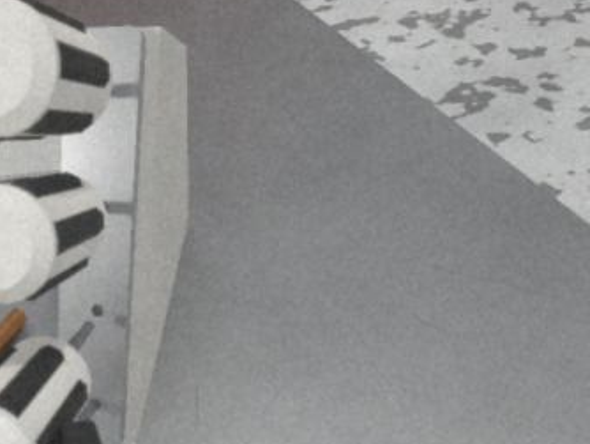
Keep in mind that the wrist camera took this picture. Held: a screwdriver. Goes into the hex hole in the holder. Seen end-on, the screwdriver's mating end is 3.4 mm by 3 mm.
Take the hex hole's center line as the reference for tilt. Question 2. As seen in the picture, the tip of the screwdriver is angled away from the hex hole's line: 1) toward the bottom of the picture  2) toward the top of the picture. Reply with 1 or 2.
2
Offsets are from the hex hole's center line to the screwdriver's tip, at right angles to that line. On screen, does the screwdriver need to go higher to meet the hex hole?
Yes
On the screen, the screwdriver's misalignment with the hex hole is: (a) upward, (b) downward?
(b) downward
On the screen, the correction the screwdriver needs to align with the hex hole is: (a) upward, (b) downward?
(a) upward
